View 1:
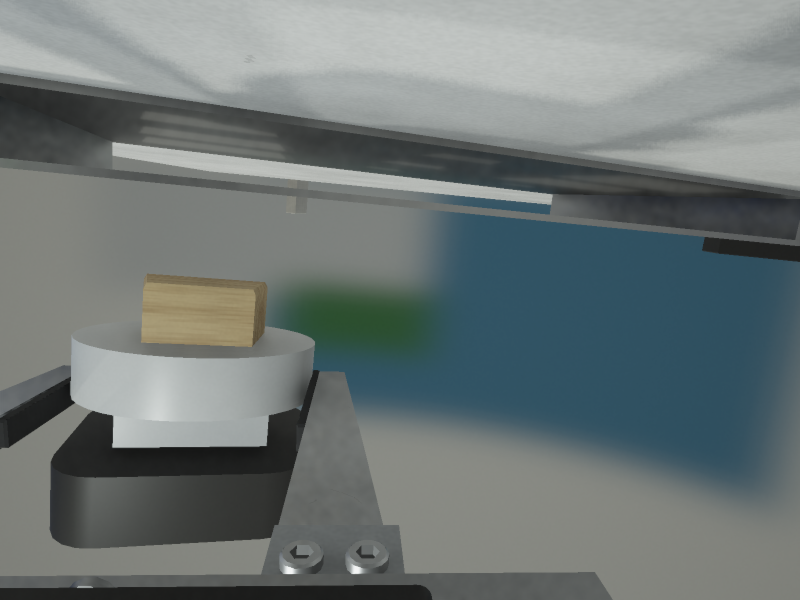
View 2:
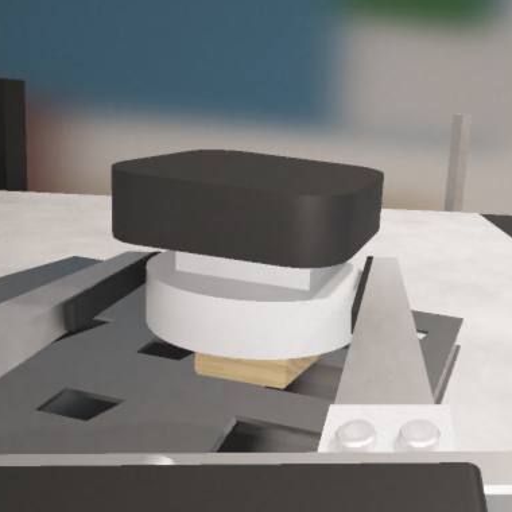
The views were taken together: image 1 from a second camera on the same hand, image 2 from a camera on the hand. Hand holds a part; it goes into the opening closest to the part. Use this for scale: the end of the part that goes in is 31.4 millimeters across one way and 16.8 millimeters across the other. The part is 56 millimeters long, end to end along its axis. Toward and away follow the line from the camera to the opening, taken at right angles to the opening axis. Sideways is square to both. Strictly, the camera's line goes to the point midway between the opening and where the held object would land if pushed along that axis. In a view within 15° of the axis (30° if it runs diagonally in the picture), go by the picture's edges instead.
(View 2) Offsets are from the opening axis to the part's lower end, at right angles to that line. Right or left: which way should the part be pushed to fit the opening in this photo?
It should be pushed to the right.
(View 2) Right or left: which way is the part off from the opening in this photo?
It's off to the left.
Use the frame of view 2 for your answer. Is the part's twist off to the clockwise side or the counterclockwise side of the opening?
counterclockwise
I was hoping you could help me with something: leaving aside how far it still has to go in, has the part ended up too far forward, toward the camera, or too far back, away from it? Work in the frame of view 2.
back
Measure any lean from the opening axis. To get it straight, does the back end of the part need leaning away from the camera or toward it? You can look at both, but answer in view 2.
Away from the camera
